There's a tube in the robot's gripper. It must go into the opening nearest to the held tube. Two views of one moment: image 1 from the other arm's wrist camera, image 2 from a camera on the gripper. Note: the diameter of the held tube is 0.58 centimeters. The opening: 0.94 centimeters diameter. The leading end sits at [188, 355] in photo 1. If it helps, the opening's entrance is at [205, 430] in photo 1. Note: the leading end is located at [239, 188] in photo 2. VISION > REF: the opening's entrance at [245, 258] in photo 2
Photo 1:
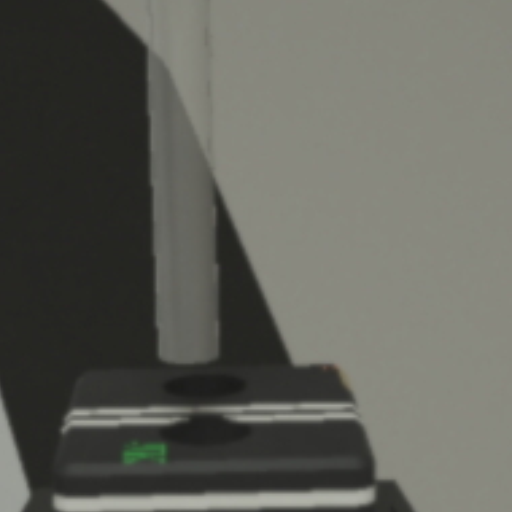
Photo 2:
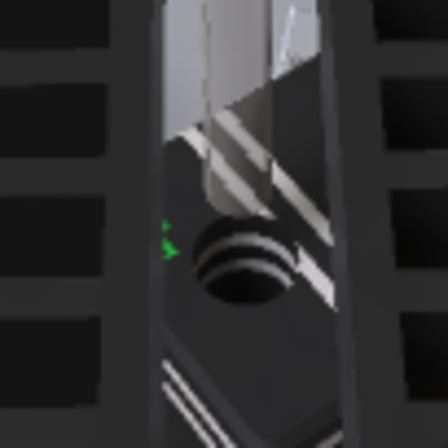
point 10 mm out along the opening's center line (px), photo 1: [202, 332]
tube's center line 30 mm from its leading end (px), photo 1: [178, 34]
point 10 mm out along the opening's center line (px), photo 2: [243, 185]
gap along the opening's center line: 8 mm
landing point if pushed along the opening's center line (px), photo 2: [240, 243]
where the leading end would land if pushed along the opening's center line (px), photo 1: [191, 429]
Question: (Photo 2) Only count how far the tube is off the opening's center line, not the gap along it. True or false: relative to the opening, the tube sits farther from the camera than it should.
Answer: True
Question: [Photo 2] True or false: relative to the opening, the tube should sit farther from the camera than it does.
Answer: False
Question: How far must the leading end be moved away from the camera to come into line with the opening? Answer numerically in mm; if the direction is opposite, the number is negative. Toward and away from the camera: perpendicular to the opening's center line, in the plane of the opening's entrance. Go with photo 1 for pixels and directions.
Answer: -1
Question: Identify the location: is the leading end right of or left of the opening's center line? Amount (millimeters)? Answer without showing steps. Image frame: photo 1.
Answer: left, 1 mm
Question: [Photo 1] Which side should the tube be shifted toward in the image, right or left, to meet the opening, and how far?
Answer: Right, 1 mm
